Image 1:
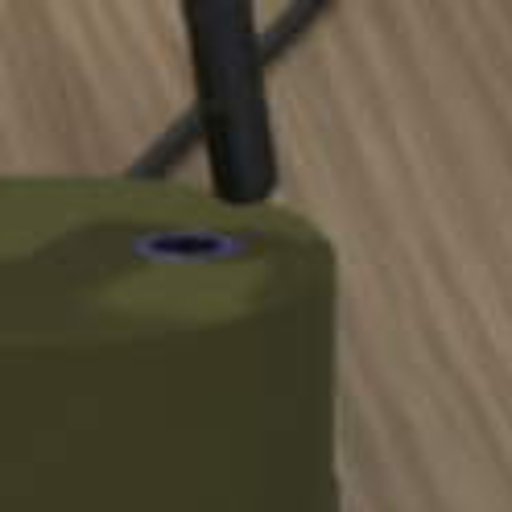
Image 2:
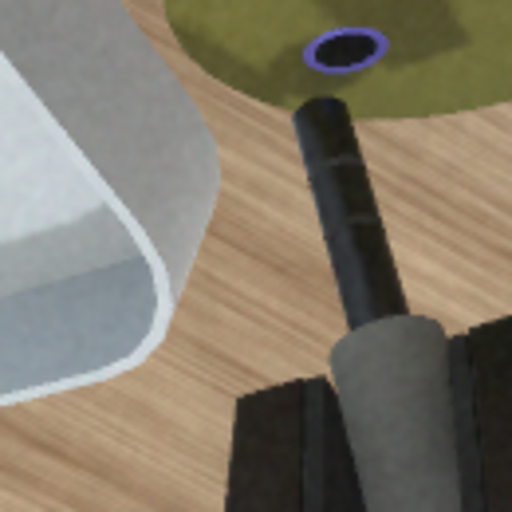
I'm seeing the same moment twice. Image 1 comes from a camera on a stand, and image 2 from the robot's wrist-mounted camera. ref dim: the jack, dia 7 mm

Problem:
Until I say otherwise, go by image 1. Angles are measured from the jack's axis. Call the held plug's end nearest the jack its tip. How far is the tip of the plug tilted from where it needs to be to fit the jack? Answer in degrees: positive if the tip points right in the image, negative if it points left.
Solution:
+9°
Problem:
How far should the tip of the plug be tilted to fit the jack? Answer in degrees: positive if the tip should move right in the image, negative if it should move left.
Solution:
-9°
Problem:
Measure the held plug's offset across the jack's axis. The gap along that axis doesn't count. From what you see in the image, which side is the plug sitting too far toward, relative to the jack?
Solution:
The right
